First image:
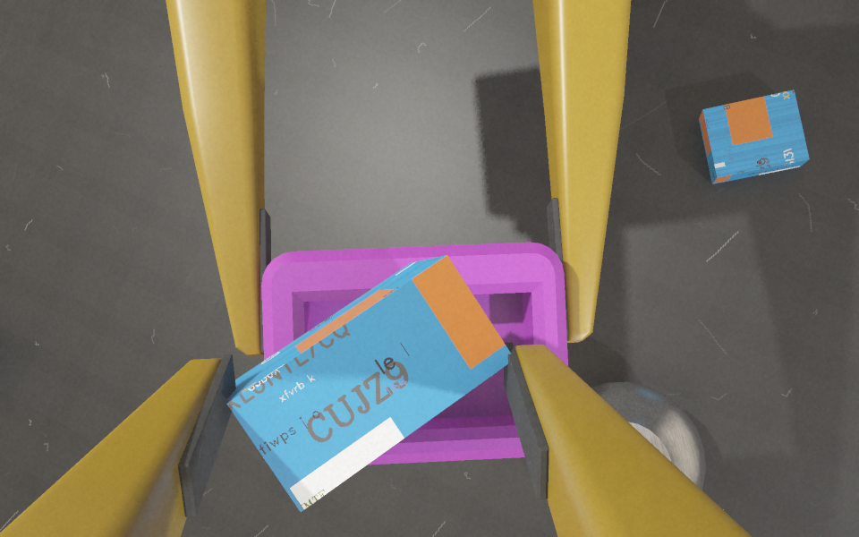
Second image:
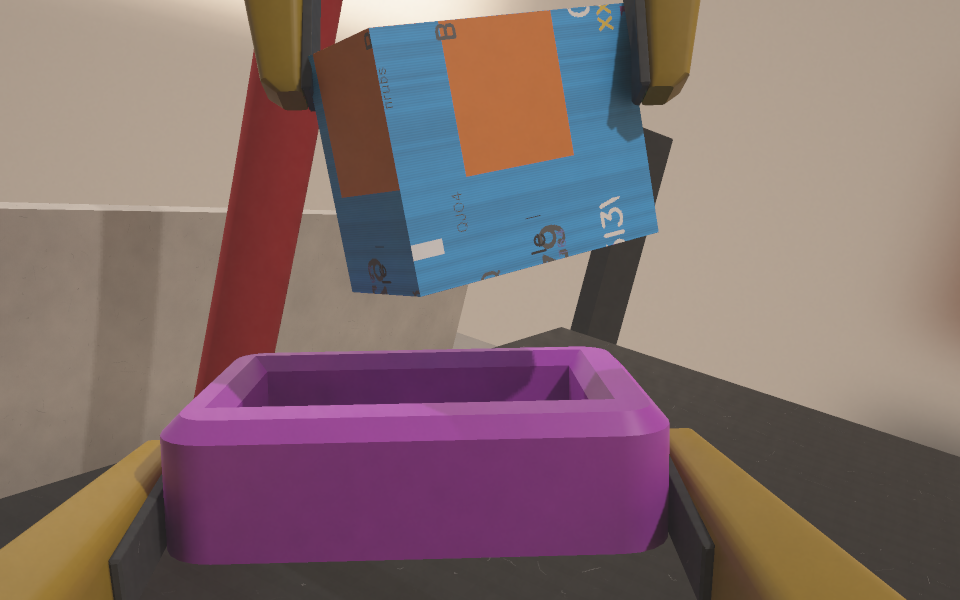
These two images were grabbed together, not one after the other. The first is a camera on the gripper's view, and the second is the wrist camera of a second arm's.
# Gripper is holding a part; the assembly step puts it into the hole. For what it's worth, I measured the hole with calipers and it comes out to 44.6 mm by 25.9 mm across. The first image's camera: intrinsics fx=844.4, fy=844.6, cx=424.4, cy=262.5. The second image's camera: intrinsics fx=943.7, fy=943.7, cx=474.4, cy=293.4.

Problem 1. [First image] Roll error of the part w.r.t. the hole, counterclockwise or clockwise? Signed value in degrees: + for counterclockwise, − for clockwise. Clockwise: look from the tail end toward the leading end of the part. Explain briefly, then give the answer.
Across its leading end, its midline runs from x=261, y=425 to x=437, y=305
Matched to the hole, that would run from x=243, y=370 to x=454, y=358
So it's rolled about 31° counterclockwise
Final answer: +31

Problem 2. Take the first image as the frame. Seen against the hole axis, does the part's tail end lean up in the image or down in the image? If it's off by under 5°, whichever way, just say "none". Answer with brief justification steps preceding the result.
Leading end at x=351, y=364
20 mm back along its center line: x=366, y=374
If it were straight, that would be at x=344, y=376
The difference has a component of 1.7 px up in the image
At about 6.65 px/mm, that's 1.7 / 6.65 = 0.3 mm
Its tail end leans asin(0.3 / 20) = 1° that way, so its leading end points down in the image
Final answer: none

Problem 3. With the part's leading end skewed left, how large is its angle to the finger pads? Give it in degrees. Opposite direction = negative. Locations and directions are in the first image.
+9

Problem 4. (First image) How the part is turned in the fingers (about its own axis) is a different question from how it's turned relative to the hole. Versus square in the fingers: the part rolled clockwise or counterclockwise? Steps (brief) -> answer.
Across its leading end, its midline runs from x=261, y=425 to x=437, y=305
Square in the fingers, that would run from x=243, y=370 to x=454, y=358
So it's rolled about 31° counterclockwise
Final answer: Counterclockwise

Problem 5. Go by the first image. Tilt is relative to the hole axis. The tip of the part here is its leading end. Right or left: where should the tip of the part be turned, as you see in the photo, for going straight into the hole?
right

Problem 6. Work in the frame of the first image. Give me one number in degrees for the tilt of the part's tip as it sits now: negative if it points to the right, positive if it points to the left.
+9°

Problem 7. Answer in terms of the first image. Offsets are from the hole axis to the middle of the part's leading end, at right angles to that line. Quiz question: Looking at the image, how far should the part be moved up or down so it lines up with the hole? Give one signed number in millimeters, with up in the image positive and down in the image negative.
-1.4 mm

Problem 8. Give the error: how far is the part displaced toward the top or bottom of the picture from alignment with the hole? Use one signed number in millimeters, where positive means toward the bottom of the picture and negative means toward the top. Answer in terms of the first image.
-1.4 mm

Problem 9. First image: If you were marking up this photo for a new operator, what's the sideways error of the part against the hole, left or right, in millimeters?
Left, 12.6 mm

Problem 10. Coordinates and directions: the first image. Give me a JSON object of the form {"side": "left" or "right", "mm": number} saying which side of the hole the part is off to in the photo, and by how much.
{"side": "left", "mm": 12.6}
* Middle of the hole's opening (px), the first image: x=421, y=364
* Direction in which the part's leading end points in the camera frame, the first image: [-0.20, 0.04, 0.98]
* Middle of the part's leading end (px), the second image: x=507, y=261
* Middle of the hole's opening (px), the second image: x=415, y=375
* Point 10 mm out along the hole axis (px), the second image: x=413, y=301
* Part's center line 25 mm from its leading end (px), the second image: x=473, y=68
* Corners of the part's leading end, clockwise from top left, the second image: x=352, y=292, x=573, y=235, x=658, y=232, x=420, y=297
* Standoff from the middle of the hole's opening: 15.3 mm
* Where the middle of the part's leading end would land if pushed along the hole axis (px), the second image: x=509, y=376
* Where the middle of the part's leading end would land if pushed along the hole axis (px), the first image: x=355, y=356

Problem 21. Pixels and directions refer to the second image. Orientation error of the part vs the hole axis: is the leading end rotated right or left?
Right

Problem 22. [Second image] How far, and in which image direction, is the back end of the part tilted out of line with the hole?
9° to the left
